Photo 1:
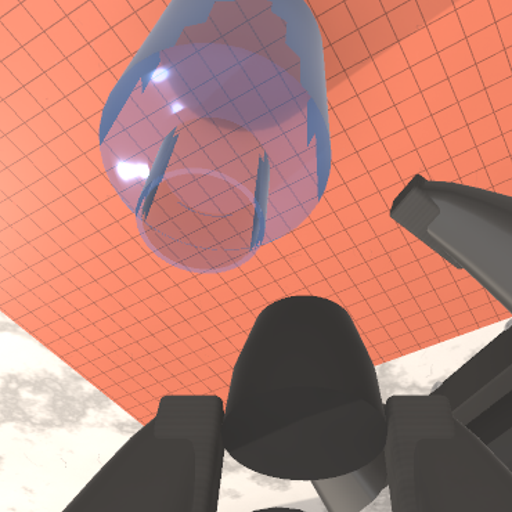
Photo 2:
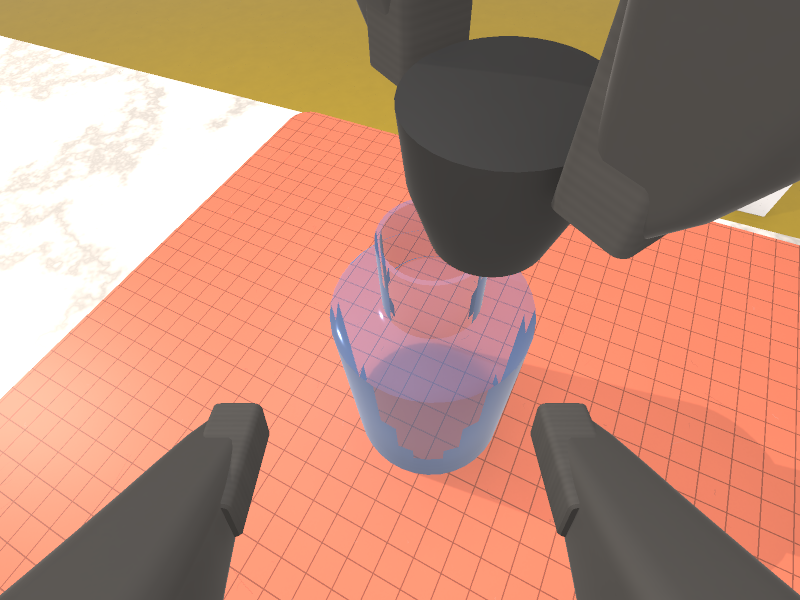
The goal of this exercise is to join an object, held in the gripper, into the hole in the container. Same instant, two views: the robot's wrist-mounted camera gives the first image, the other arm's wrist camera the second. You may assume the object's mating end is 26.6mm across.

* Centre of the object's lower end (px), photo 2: x=488, y=229
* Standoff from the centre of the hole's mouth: 27.8 mm
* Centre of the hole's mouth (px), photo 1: x=200, y=224
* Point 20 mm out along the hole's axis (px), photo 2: x=435, y=174
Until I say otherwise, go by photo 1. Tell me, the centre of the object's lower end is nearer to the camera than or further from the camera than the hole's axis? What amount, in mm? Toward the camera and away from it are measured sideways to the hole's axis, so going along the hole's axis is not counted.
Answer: Further, 3.1 mm
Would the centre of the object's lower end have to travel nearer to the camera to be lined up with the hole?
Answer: Yes
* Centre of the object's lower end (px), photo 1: x=304, y=331
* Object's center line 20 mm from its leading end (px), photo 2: x=503, y=125
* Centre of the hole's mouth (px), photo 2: x=433, y=237
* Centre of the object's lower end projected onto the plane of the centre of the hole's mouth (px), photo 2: x=473, y=316
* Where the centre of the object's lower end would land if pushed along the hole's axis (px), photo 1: x=304, y=247
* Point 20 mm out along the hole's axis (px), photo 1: x=187, y=280
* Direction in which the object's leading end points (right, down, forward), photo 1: [0.00, -0.65, 0.76]
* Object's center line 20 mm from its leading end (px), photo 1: x=304, y=416
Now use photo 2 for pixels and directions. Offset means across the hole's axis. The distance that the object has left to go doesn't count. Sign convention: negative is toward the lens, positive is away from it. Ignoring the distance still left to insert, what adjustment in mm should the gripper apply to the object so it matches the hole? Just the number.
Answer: 22.3
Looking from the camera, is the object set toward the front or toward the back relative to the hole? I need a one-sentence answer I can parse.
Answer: It is set toward the front.
